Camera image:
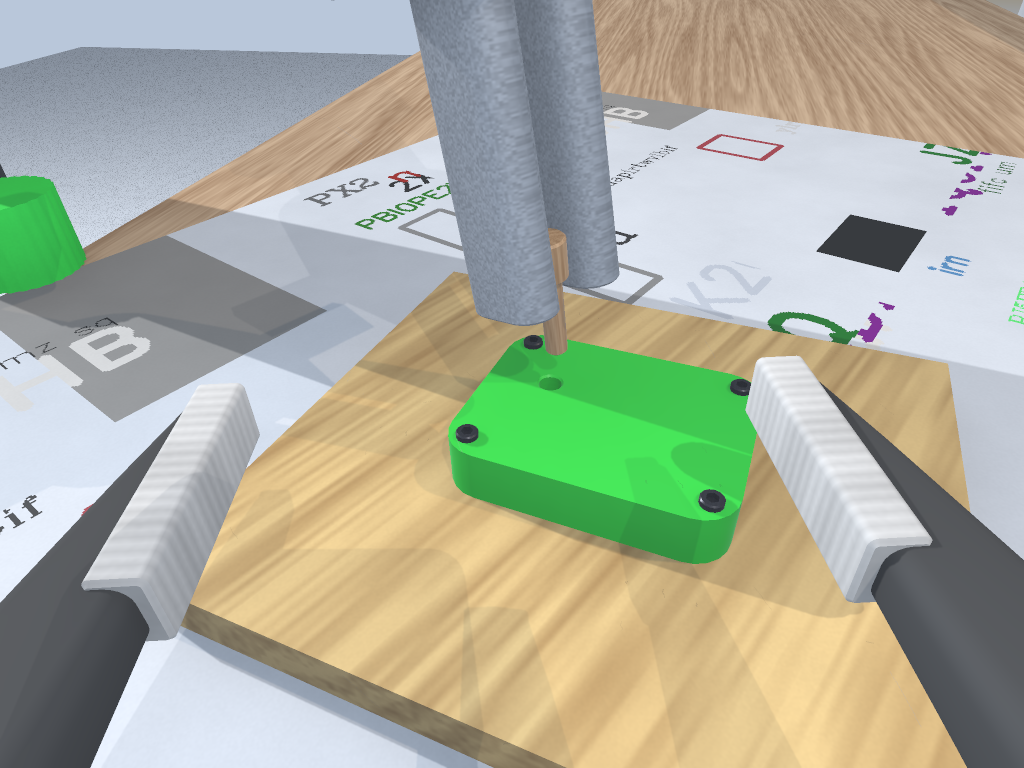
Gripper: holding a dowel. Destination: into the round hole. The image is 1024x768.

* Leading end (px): (556, 350)
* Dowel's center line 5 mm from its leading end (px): (555, 333)
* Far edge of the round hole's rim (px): (550, 375)
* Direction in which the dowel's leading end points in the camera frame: [0.12, 0.73, 0.67]
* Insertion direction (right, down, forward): [0.02, 0.80, 0.60]
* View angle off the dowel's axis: 50 degrees
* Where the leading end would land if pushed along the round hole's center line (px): (556, 378)
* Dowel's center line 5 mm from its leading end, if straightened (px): (557, 332)
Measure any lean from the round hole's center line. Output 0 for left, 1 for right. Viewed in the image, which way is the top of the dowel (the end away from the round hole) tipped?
0
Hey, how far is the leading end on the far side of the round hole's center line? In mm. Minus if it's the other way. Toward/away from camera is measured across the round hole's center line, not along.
+1.8
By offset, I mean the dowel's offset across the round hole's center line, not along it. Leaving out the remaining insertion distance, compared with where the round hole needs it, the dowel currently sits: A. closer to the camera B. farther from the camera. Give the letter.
B
